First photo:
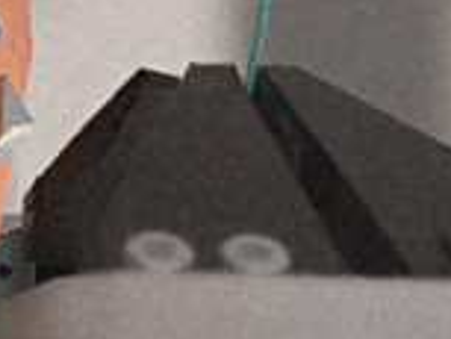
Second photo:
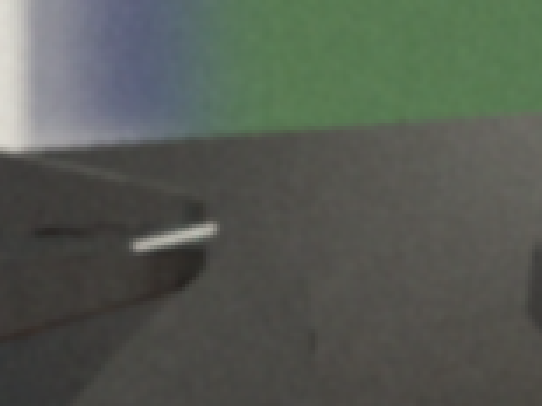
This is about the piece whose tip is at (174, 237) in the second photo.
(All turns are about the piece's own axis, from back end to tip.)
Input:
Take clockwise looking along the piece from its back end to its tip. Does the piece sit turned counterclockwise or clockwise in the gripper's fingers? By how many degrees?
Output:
12° clockwise
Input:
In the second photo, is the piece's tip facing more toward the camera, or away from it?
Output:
toward
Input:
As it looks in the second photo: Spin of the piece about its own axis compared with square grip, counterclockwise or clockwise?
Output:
counterclockwise
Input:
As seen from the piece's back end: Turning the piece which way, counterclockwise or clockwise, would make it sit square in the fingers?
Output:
counterclockwise
